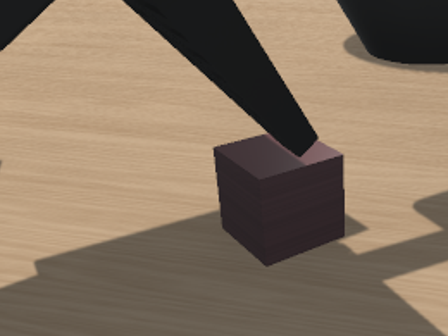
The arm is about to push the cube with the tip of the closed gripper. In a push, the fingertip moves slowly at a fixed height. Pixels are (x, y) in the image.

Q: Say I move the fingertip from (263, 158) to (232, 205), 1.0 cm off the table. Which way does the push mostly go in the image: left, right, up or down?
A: down

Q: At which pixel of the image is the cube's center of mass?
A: (280, 192)

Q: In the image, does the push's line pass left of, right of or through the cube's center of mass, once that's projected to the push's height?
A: Left of it

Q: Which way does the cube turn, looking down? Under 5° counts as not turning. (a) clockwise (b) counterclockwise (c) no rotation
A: b
